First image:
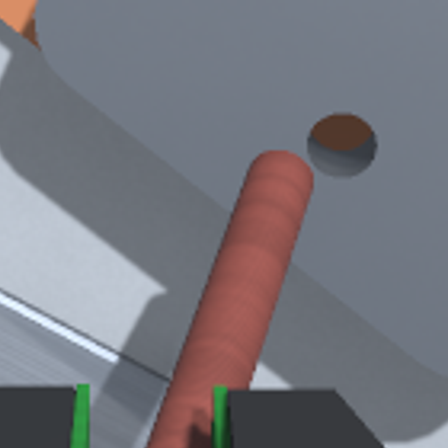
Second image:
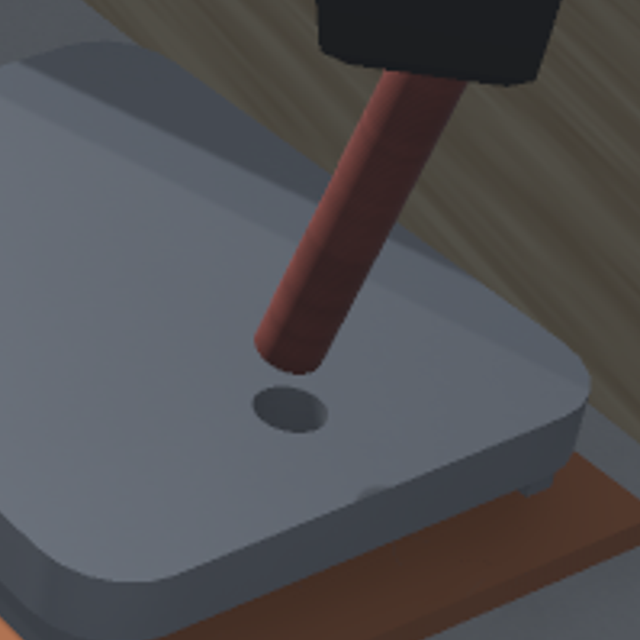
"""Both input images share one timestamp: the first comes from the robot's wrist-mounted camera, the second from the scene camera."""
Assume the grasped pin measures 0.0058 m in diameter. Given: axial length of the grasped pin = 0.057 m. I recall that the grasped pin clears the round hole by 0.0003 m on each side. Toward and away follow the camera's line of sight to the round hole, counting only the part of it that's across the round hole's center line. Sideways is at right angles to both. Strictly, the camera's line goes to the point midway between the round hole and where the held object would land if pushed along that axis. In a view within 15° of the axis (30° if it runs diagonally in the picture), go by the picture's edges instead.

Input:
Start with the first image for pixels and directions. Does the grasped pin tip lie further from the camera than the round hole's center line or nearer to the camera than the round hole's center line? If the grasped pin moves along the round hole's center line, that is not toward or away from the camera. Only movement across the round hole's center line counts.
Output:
Nearer
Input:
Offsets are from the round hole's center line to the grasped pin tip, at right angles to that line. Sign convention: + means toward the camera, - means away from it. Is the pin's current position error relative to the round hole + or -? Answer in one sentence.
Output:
The error is +.
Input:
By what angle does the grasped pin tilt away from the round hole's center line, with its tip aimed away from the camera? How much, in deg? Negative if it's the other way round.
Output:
-11
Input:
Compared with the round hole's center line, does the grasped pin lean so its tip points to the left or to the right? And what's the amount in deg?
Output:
Right, 9°
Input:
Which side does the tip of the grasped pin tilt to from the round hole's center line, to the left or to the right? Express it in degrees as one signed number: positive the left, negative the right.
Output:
-9
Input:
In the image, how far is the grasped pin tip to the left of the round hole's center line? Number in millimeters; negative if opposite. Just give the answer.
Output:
5
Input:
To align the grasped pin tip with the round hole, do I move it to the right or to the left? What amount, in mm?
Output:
Right, 5 mm
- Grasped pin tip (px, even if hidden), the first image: [282, 174]
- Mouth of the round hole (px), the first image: [341, 145]
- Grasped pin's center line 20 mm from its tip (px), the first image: [234, 312]
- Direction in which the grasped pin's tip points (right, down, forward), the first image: [0.22, -0.54, 0.81]
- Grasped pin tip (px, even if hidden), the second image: [286, 352]
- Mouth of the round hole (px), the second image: [290, 409]
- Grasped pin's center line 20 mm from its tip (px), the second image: [368, 190]
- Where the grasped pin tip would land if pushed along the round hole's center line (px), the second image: [268, 441]
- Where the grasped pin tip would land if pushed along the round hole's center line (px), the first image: [285, 133]
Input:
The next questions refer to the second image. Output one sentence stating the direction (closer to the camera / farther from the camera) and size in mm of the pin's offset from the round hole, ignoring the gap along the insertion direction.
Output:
The pin is 5 mm closer to the camera.
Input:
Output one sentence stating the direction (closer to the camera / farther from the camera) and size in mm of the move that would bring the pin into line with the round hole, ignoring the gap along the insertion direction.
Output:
Move it 5 mm farther from the camera.
